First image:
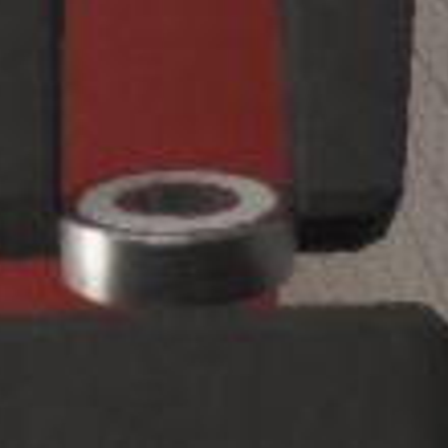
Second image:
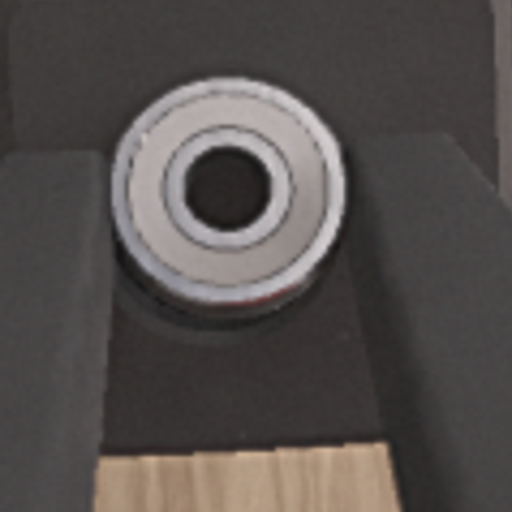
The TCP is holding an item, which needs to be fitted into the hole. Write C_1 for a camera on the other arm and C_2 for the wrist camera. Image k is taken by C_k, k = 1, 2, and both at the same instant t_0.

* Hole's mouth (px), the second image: [214, 226]
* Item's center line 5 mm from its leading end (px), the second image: [227, 188]
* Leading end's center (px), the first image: [178, 267]
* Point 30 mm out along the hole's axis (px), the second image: [220, 349]
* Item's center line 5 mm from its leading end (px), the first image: [177, 201]
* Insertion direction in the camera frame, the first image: [0.03, 0.99, -0.15]
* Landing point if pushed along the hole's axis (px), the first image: [180, 331]
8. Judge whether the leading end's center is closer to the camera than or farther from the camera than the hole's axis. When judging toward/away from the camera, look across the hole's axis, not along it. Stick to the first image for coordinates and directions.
Closer
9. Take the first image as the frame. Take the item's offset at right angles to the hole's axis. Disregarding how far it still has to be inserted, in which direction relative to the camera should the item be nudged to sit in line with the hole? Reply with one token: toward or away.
away
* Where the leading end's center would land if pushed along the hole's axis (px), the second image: [226, 192]
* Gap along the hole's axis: 5 mm
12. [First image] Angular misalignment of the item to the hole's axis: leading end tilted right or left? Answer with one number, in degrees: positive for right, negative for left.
0
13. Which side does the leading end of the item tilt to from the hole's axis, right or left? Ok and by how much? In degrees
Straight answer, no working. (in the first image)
0°
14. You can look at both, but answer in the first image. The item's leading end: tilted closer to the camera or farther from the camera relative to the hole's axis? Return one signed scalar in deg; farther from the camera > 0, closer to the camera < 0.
28
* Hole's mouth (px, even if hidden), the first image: [193, 334]
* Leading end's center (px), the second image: [227, 206]
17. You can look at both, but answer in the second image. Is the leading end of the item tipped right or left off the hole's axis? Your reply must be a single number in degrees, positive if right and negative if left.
1
